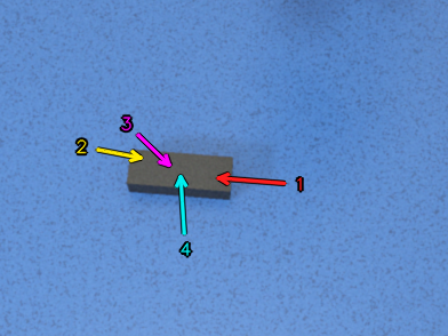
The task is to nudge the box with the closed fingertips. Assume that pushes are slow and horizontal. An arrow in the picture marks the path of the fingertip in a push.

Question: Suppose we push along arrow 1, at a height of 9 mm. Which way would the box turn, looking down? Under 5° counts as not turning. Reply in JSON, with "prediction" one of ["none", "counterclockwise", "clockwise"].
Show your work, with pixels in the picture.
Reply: The push goes from (284, 183) to (218, 178).
In the picture, it goes mostly left.
The center of mass is at (180, 174).
The push's line passes through the center of mass.
Pushing left, through the center of mass, slides it with almost no turn.
Answer: {"prediction": "none"}
